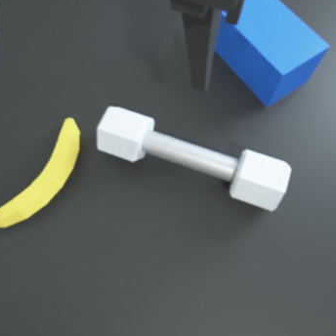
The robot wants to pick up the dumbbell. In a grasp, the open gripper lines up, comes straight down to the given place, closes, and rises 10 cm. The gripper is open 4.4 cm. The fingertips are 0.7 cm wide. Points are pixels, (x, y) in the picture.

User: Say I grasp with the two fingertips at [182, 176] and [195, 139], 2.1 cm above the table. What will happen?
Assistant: It's held firmly, and lifts cleanly.
